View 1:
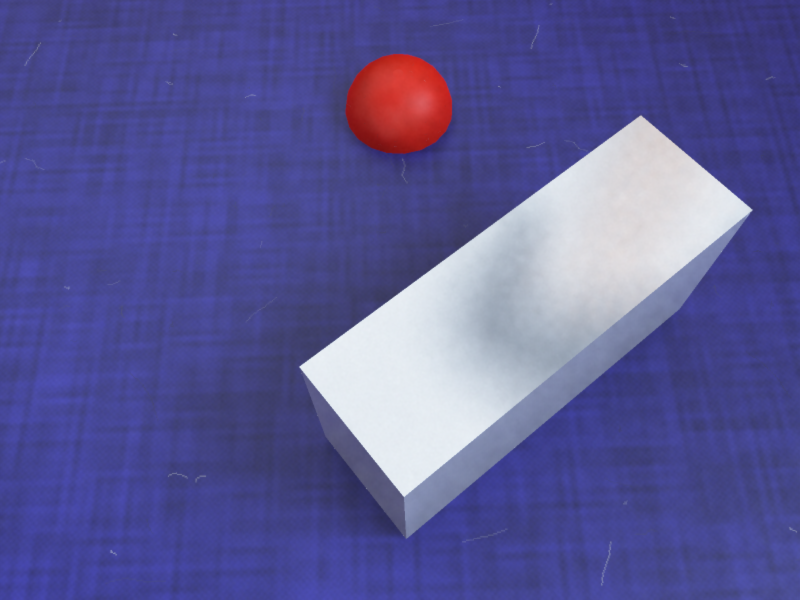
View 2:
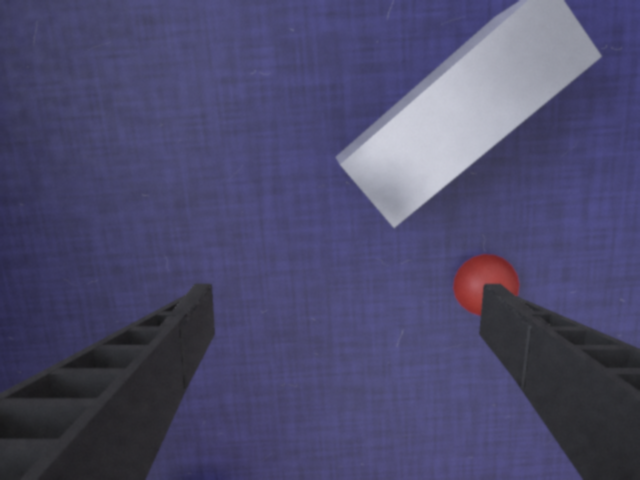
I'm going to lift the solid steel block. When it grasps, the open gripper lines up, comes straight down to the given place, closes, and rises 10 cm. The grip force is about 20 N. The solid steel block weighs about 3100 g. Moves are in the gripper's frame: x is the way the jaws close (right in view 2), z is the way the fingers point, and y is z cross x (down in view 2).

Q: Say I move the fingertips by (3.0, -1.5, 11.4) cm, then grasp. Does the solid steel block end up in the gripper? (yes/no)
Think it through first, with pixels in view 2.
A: Open fingertips: (306, 213) and (466, 213)
Their height above the table: 3.8 cm
Way in: clear.
The fingers overlap it by 3.1 cm from their tips.
They meet a corner or a slope.
That's too steep for friction to hold.
Answer: no
